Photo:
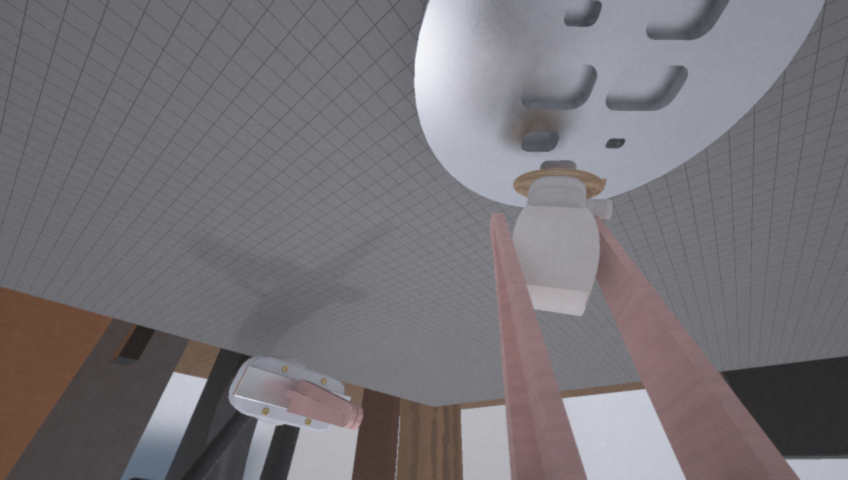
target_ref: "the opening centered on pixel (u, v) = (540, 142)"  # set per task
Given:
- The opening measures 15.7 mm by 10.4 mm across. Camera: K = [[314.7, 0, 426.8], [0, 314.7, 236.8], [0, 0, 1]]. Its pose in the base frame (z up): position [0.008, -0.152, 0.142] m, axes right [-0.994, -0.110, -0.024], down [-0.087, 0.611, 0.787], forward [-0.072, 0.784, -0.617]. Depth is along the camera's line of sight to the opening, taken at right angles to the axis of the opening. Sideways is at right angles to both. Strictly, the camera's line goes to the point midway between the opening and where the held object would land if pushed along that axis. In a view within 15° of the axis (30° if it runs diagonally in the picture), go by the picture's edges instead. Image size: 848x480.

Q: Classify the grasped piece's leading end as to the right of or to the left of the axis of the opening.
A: right
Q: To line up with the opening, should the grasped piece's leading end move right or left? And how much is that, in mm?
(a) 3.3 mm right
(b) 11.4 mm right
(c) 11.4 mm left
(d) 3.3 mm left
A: d
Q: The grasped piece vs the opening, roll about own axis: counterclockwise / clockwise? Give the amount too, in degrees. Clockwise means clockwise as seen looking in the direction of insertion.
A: 13° counterclockwise
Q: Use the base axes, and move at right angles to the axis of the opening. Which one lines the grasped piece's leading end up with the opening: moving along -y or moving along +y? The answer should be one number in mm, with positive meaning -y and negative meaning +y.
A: 5.7
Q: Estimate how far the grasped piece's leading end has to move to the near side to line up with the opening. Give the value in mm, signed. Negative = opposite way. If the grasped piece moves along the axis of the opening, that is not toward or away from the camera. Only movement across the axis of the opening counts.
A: 9.6
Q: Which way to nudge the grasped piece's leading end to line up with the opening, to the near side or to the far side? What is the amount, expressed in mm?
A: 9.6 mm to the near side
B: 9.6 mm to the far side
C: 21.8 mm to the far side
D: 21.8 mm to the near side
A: A
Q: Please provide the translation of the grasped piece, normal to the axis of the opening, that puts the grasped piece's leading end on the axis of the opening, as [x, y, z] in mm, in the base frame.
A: [8.4, -5.7, 0.0]
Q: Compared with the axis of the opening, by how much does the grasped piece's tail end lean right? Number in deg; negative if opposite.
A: -13
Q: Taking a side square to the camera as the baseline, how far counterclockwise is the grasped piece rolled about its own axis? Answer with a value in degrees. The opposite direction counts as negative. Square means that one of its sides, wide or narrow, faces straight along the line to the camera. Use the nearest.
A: -2
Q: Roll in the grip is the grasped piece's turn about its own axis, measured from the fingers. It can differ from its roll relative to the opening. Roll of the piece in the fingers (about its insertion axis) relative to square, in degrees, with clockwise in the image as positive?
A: -13°
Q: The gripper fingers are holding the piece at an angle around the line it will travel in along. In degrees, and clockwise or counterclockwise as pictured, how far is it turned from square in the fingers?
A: 13 degrees, counterclockwise
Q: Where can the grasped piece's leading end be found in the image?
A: (557, 168)
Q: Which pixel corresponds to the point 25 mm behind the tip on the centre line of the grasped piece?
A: (555, 208)
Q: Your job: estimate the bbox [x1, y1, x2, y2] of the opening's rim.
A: [521, 131, 559, 152]
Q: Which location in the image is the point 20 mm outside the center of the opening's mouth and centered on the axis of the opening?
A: (549, 171)
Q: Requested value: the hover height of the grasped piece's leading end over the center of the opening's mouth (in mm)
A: 9.9
